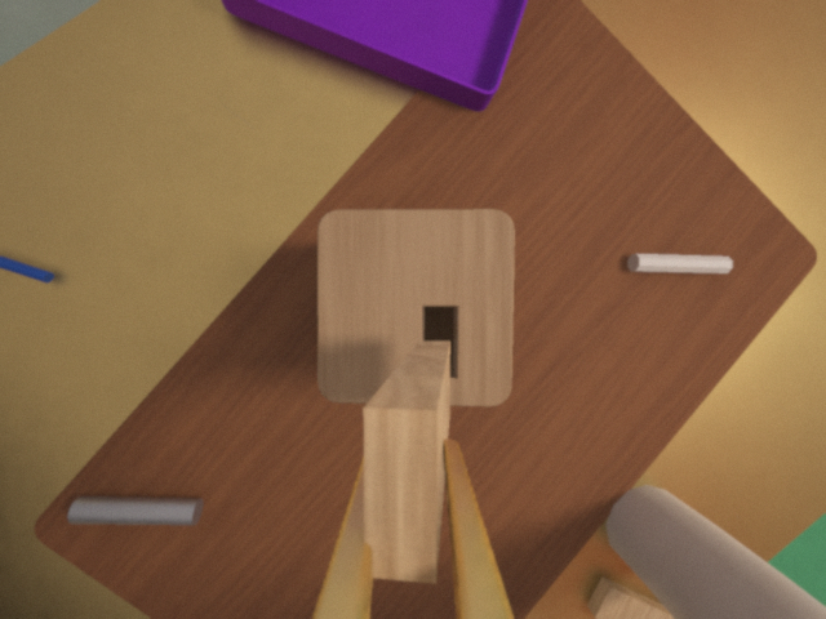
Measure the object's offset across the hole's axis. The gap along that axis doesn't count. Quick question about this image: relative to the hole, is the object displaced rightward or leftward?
It's displaced leftward.

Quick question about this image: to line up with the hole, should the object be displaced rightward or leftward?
It should be displaced rightward.

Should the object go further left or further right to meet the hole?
right

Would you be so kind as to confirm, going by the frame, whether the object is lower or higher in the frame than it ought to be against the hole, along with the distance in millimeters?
Lower, 11.4 mm

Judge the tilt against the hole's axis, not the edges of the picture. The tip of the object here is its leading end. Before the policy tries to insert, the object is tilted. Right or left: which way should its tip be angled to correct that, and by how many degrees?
Left, 4 degrees

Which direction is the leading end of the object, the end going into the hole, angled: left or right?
right
